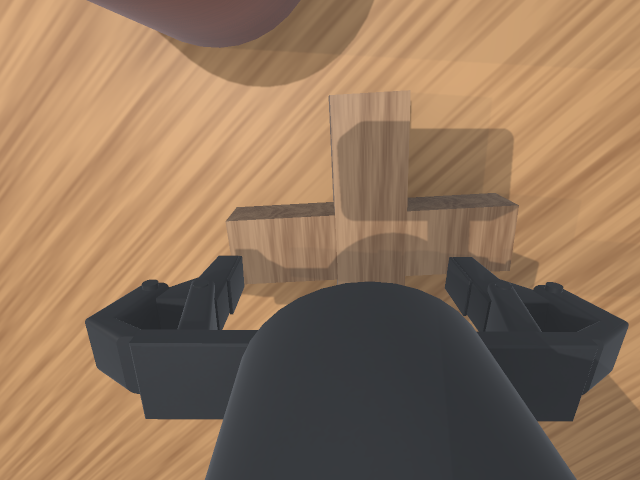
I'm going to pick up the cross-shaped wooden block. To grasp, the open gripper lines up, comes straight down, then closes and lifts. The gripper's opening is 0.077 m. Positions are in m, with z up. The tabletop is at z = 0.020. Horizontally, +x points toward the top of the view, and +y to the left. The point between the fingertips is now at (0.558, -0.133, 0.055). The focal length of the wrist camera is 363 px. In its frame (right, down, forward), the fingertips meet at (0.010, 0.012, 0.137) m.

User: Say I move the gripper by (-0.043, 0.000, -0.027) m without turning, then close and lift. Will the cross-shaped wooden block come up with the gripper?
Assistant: Yes
